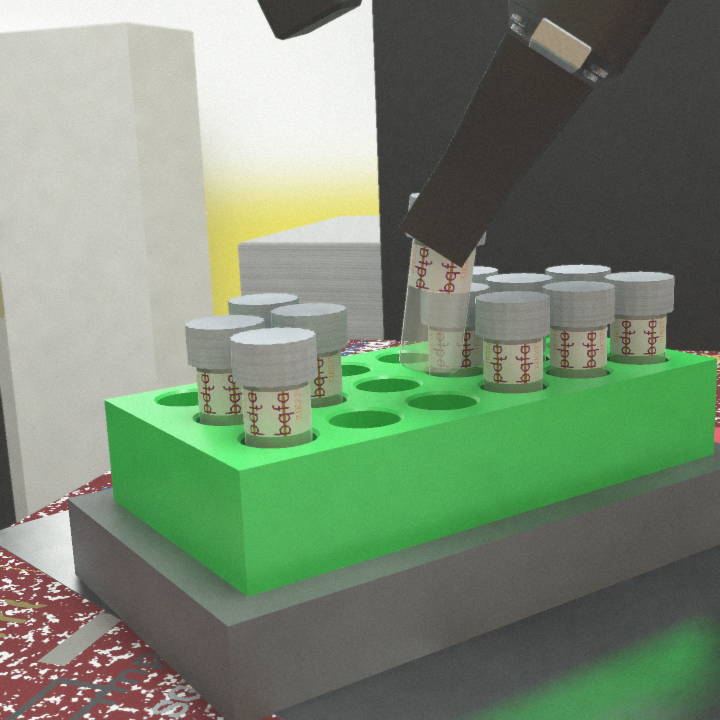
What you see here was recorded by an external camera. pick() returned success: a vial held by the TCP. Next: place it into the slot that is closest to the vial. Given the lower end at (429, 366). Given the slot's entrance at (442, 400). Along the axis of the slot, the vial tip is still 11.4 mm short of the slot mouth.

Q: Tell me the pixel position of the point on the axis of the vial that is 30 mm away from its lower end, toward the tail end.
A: (440, 274)

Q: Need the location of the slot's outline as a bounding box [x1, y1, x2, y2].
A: [407, 391, 477, 409]

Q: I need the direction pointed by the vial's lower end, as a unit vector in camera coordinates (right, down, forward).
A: [-0.10, 0.96, 0.28]

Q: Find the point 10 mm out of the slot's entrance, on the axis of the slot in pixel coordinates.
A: (441, 370)

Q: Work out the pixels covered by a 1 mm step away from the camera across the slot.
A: 0.8

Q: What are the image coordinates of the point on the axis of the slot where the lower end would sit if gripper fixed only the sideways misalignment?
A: (441, 365)

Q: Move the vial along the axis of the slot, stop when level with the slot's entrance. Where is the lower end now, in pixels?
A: (429, 400)

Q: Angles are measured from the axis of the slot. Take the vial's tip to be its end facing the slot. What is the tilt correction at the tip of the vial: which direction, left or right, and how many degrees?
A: Right, 8.2°

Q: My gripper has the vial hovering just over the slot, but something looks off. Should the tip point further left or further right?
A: Further right.

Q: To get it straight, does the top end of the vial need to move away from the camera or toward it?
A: Away

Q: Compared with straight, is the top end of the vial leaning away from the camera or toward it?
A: Toward
